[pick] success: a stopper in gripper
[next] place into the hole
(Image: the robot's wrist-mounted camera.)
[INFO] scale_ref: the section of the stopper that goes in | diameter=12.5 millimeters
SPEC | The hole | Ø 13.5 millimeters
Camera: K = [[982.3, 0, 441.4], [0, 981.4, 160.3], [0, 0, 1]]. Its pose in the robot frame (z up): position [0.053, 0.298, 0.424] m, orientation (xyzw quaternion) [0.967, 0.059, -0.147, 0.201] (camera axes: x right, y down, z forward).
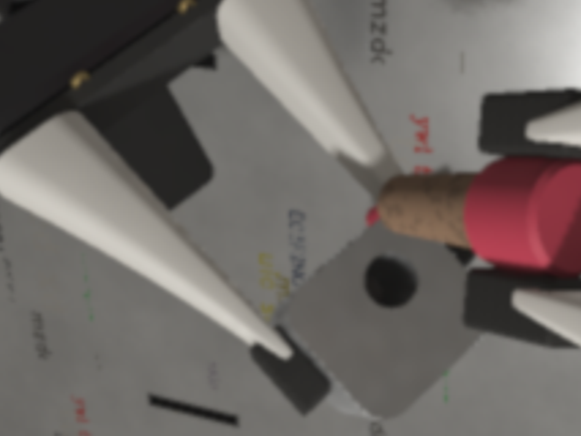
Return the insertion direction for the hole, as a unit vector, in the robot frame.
[-0.45, -0.59, -0.67]
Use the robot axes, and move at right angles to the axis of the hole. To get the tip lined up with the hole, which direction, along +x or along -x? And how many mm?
11.2 mm +x
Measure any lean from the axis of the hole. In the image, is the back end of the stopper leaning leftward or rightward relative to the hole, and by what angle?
Rightward, 21°
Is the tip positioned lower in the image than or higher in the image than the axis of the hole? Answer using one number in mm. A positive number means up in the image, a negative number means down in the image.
8.0
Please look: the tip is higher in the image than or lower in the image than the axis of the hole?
Higher
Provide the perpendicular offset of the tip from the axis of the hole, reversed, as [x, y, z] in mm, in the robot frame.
[11.2, -7.5, -1.0]
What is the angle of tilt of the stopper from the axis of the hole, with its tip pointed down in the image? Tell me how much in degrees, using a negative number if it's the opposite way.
-11
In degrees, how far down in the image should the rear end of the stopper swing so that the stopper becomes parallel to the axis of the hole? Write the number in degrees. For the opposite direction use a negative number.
-11
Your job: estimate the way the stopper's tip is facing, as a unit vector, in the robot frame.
[-0.77, -0.35, -0.53]
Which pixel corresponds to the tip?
[402, 203]
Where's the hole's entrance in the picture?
[391, 280]
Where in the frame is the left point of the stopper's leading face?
[377, 202]
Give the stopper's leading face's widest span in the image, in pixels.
59
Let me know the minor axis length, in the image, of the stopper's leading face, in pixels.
49
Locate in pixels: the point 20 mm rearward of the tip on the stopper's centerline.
[469, 209]
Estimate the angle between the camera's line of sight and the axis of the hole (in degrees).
13
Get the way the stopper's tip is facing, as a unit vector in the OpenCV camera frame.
[-0.59, -0.01, 0.81]
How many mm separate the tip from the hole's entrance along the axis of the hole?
Hard to tell when looking along the axis: roughly 39 to 63 mm. A side view would help.
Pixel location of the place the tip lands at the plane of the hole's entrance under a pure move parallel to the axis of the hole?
[346, 245]
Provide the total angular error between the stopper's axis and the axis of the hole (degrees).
24
